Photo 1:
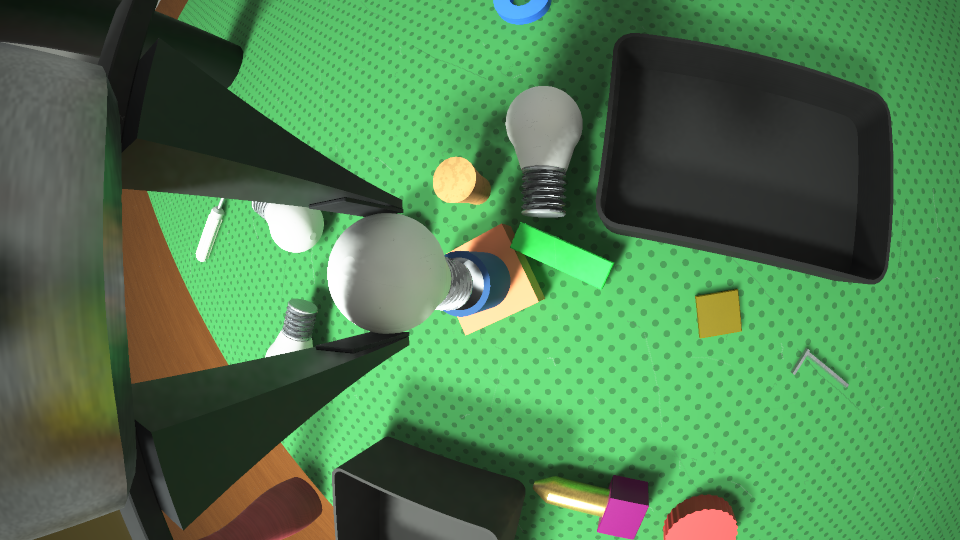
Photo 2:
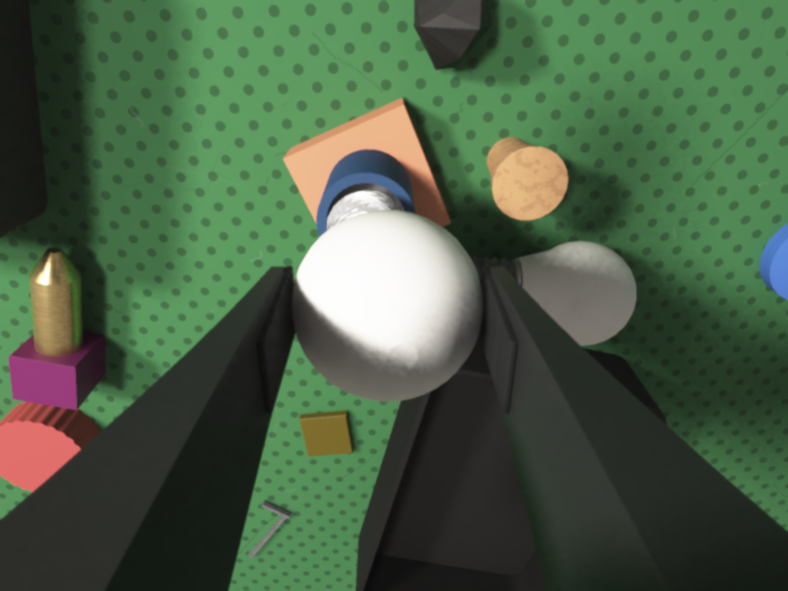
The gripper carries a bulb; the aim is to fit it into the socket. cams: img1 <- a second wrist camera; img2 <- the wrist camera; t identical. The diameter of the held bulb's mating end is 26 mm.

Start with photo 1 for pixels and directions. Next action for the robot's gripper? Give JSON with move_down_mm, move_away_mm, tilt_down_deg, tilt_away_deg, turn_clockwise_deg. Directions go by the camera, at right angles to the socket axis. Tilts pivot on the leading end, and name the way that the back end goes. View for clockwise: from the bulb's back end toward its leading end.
{"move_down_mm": 0.0, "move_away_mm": -1.1, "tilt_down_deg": 8, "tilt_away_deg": 0, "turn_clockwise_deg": 0}
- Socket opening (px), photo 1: [458, 283]
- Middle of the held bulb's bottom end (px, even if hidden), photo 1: [450, 285]
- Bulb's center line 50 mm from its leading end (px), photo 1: [393, 274]
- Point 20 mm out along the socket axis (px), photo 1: [441, 286]
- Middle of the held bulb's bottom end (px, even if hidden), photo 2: [365, 227]
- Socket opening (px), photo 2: [366, 222]
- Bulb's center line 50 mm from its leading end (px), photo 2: [384, 296]
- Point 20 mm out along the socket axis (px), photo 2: [364, 244]
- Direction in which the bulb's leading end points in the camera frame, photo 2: [-0.13, -0.45, 0.88]
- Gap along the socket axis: 7.9 mm
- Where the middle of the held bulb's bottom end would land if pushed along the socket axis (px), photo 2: [365, 219]
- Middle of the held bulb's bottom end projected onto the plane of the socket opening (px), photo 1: [456, 284]
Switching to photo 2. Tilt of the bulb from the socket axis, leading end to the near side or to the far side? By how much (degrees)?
Far side, 1 deg
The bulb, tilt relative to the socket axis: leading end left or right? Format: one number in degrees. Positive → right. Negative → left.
-8
